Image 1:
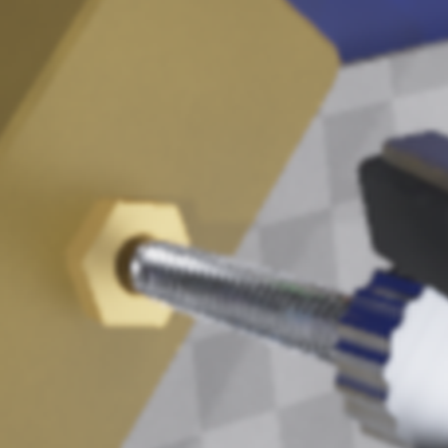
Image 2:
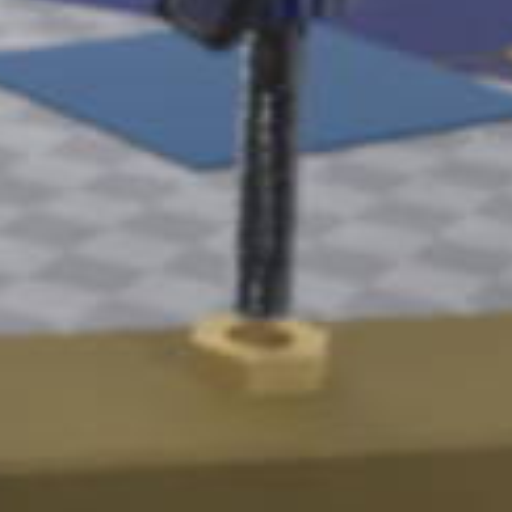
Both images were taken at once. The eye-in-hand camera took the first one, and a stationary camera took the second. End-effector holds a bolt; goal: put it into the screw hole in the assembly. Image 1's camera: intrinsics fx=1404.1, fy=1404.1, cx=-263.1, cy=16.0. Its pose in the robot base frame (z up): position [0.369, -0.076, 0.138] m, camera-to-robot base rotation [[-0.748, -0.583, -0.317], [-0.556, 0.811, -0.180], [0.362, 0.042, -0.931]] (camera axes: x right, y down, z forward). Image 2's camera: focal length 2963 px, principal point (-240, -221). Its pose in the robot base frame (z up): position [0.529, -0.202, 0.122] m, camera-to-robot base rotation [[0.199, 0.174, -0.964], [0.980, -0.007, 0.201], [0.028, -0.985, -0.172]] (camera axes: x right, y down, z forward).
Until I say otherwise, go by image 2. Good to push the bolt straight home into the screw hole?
Yes. It's lined up and straight, so push it straight in.
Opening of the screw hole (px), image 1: (140, 264)
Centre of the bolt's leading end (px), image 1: (156, 269)
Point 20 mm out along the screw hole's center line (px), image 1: (291, 314)
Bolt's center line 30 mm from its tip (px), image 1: (410, 351)
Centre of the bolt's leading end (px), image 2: (259, 313)
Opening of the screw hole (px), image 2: (259, 336)
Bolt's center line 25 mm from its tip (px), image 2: (275, 48)
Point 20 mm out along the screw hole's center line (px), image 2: (272, 125)
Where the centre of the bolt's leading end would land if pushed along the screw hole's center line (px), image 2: (258, 335)
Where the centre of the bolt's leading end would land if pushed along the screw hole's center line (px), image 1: (141, 264)
